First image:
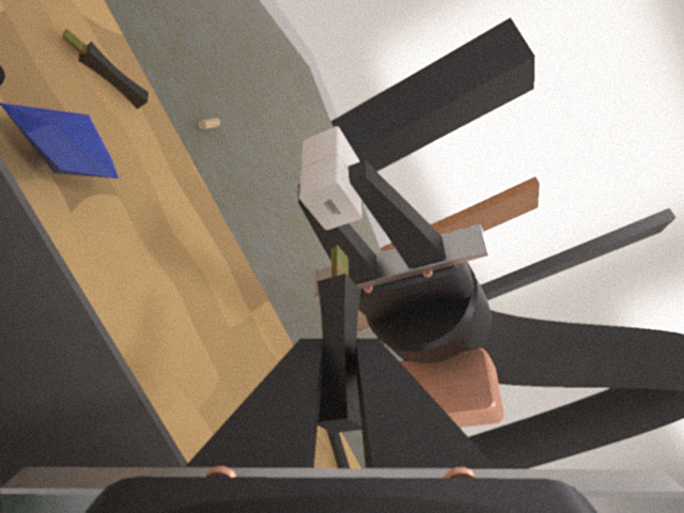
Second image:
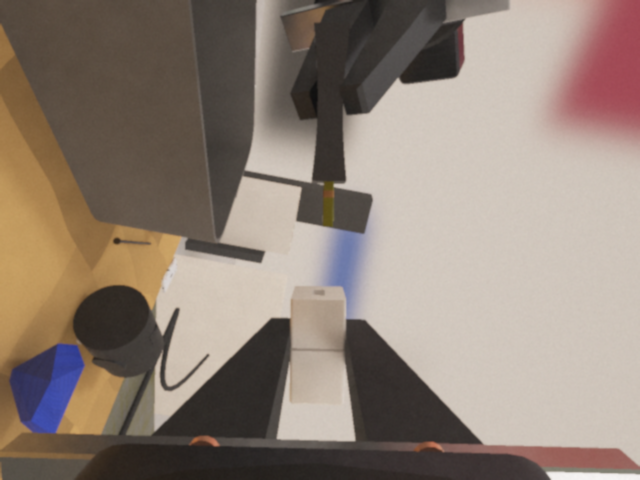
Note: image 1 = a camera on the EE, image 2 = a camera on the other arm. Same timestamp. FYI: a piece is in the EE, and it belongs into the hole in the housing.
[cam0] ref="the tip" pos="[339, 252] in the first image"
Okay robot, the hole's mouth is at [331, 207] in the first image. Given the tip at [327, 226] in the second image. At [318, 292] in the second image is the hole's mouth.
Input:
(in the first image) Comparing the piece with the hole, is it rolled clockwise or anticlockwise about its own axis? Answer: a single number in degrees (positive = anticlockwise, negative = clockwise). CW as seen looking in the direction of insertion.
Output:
0
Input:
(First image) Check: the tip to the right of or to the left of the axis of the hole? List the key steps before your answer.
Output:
Tip at [339, 252], hole at [331, 207]
Gap along the axis ≈ 22.3 mm
Pushed straight in, it lands at [338, 207]
Its miss has a component of 7.4 px to the right
Scale that way ≈ 2.5 px/mm
Offset = 7.4 / 2.5 = 3.0 mm
=> right
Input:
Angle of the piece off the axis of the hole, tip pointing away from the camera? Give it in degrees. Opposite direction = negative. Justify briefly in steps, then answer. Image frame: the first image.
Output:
If it were straight, the piece would be seen about 54° from end-on
It's seen about 54° from end-on
Its tail end leans 54 - 54 = 0°
=> 0
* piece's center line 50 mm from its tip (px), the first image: [339, 385]
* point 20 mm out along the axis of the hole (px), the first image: [331, 247]
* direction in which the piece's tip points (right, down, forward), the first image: [0.00, -0.81, 0.58]
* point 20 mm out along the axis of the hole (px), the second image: [319, 233]
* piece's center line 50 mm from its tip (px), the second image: [330, 70]
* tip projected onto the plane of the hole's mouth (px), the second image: [326, 293]
